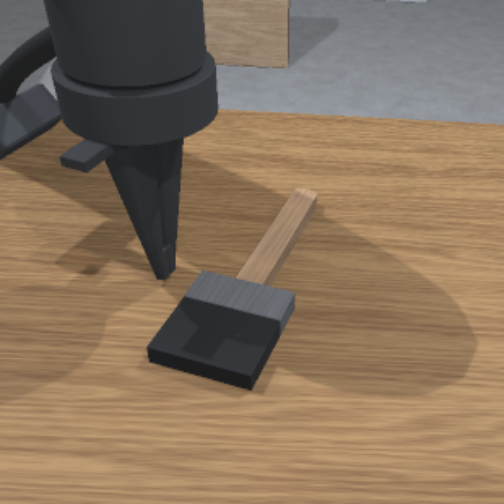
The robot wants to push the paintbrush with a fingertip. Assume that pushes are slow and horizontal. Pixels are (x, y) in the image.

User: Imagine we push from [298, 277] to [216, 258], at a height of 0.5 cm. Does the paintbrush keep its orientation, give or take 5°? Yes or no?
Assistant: No
